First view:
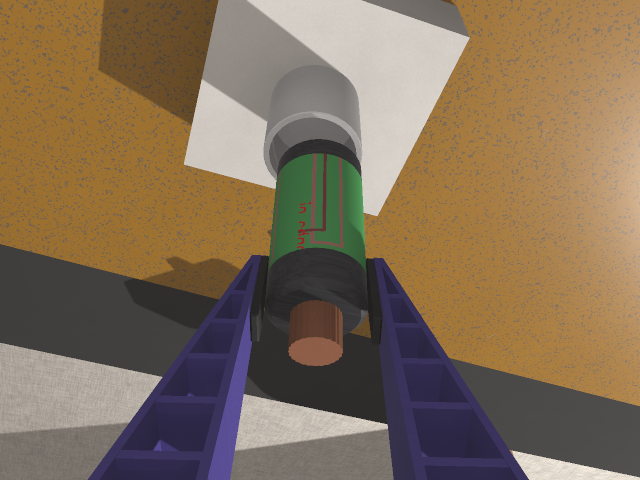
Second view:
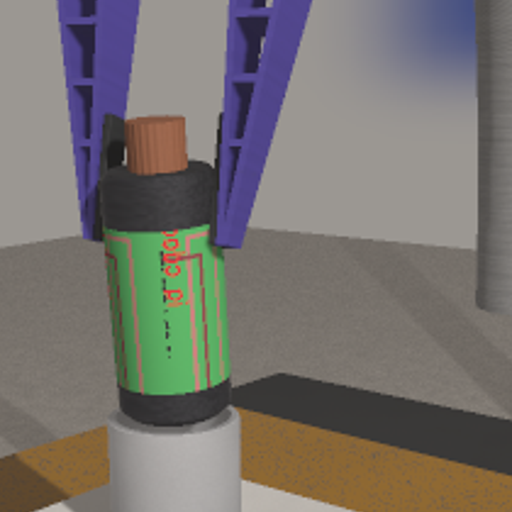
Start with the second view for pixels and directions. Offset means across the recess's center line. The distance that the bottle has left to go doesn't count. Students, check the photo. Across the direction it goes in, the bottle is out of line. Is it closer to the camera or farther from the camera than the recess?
Closer
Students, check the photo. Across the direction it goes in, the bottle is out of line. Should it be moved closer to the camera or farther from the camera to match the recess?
Farther
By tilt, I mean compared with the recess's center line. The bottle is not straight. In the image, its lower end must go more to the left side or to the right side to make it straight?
left
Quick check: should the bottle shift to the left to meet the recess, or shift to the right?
It should shift to the left.
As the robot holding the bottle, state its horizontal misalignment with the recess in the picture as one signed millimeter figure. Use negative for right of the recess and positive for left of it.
-1 mm
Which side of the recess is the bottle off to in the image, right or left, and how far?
Right, 1 mm
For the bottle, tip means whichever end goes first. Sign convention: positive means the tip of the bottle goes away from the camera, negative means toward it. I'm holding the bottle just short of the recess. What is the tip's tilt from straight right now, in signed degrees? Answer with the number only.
5
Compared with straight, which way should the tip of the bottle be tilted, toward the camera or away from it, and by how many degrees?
Toward the camera, 5°
